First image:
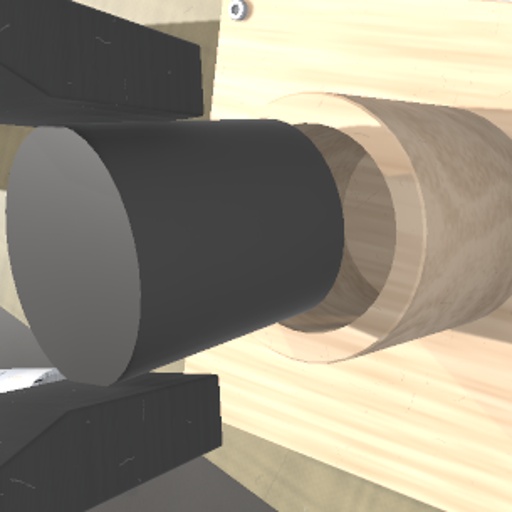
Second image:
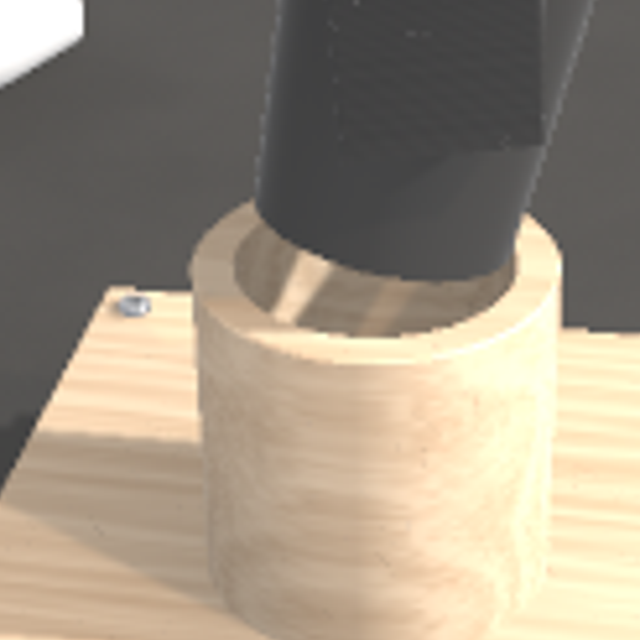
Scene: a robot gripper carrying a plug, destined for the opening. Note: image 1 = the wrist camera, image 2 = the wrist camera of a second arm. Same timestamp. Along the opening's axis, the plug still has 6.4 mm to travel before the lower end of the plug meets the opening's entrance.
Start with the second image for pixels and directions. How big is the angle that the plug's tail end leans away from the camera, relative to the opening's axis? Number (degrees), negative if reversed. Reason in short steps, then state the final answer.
If it were straight, the plug would be seen about 60° from end-on
It's seen about 67° from end-on
Its tail end leans 67 - 60 = 7° away from the camera, so its leading end points towards the camera
=> 7

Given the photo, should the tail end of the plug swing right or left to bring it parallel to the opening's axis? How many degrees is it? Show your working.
Leading end at [383, 221]
10 mm back along its center line: [401, 140]
If it were straight, that would be at [383, 143]
The difference has a component of 18.7 px right
At about 8.97 px/mm, that's 18.7 / 8.97 = 2.1 mm
Its tail end leans asin(2.1 / 10) = 12° that way, so its leading end points left
=> left, 12 degrees

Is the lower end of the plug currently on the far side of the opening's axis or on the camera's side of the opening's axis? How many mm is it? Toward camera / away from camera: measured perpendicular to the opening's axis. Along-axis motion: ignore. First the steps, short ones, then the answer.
The second image: leading end at [383, 221], opening at [375, 261]
The first image: leading end at [275, 217], opening at [306, 228]
Let g be the gap along the axis, d the offset away from the second image's camera, and s the offset to the right in the second image
s ≈ 1.0 mm
In the second image it looks 4.5 mm out along the axis: 0.86 g + 0.51 d = 4.5
In the first image it looks -2.1 mm across the axis (down is positive): 1.0 d - 0.08 s = -2.1
Solving: g = 6.4 mm, d = -2.0 mm
=> camera's side, 2.0 mm
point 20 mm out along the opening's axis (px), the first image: [220, 236]
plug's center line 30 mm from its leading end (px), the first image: [99, 252]
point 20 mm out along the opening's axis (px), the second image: [374, 105]
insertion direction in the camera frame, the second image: [0.02, 0.80, 0.60]
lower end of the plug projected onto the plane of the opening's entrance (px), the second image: [383, 270]
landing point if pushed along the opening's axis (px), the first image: [300, 215]
